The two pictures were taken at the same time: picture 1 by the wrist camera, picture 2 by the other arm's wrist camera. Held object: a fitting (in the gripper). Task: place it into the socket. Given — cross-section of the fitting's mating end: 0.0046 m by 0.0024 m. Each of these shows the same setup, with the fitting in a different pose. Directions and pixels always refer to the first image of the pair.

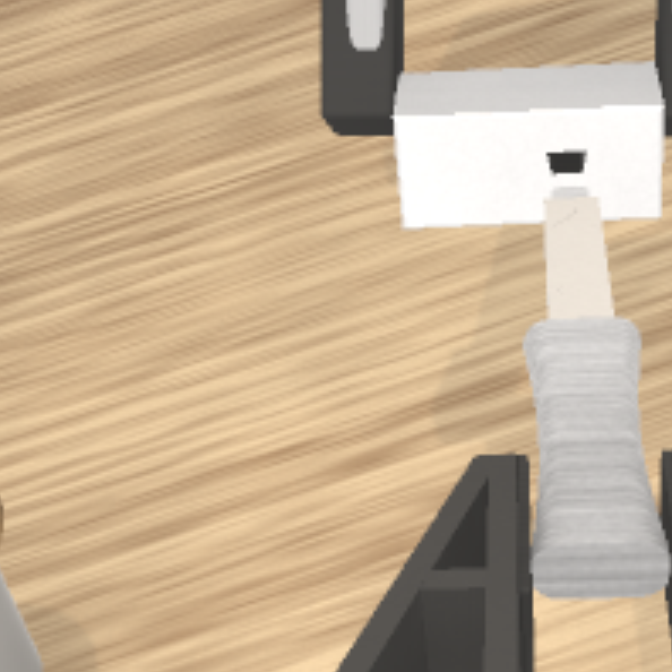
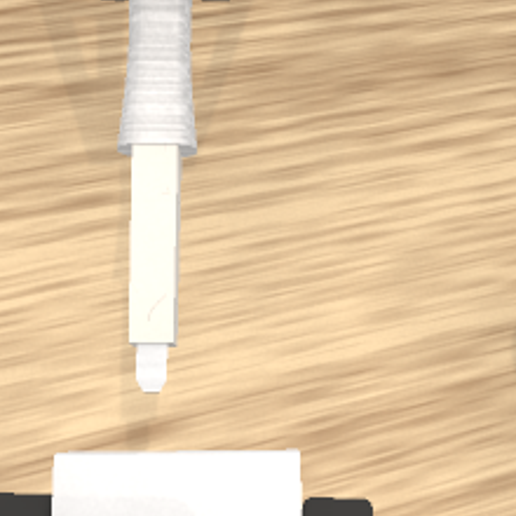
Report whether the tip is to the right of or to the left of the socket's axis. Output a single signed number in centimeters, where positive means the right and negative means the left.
0.00
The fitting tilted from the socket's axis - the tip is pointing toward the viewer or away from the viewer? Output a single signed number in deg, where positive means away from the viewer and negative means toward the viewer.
0
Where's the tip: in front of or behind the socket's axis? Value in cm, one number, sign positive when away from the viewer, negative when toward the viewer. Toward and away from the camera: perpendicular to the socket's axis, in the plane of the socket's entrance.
0.00
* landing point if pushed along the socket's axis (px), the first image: x=566, y=162
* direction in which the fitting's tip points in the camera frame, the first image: [0.01, -0.63, 0.77]

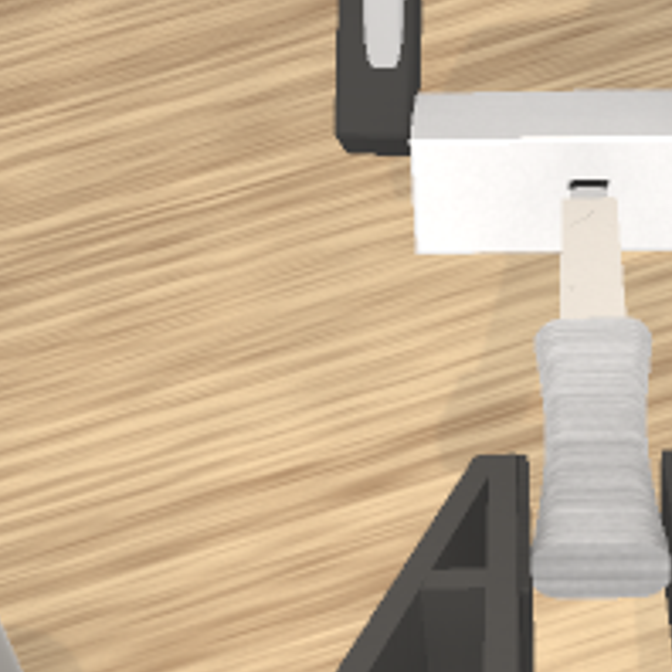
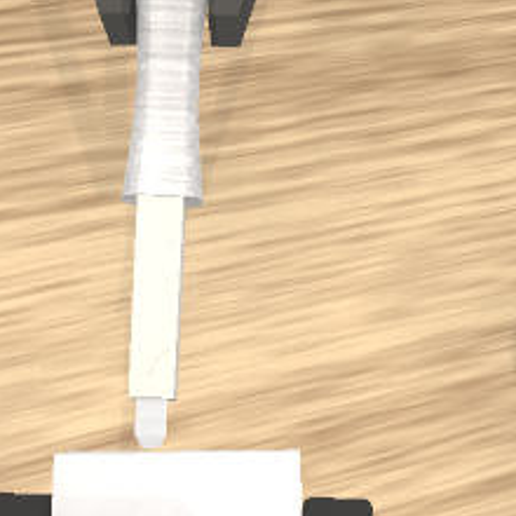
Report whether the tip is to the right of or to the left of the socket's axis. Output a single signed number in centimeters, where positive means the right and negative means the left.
0.00
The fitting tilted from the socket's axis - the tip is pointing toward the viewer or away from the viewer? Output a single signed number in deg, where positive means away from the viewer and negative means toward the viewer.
0
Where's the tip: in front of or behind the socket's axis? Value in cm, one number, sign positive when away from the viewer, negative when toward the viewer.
-0.03
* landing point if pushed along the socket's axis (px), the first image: x=588, y=189
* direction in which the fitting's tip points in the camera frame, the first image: [0.04, -0.63, 0.77]

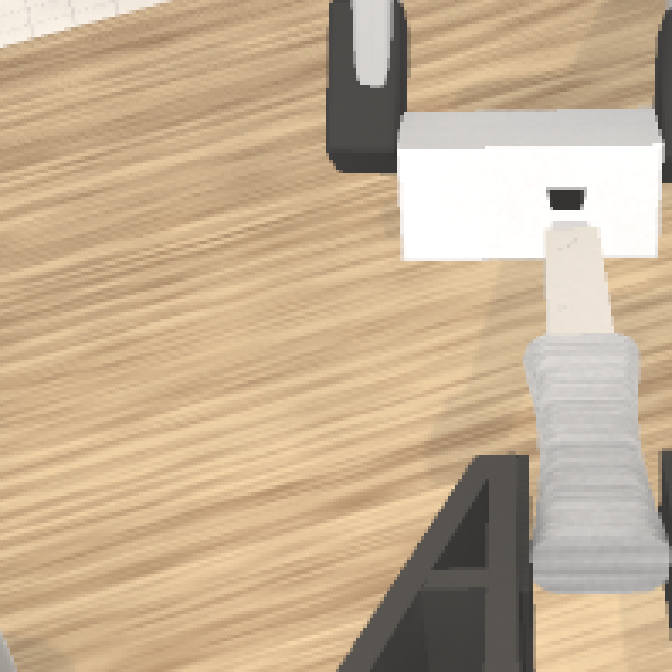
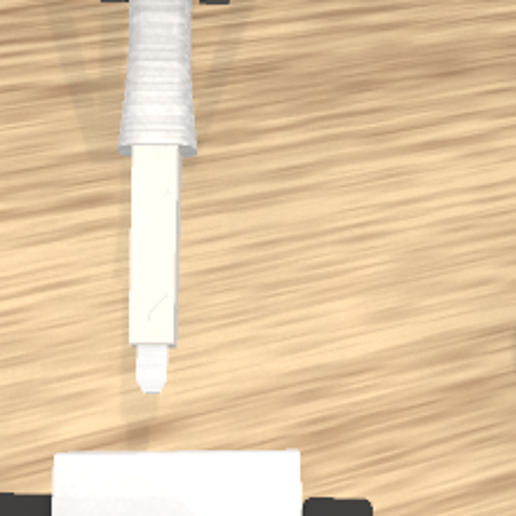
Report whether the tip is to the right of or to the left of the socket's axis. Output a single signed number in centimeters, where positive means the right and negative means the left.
0.00
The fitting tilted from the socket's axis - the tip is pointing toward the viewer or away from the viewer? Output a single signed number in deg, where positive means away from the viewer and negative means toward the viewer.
0
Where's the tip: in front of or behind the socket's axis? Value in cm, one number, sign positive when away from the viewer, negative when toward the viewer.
+0.01
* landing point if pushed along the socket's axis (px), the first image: x=566, y=199
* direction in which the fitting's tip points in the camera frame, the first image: [0.01, -0.58, 0.81]
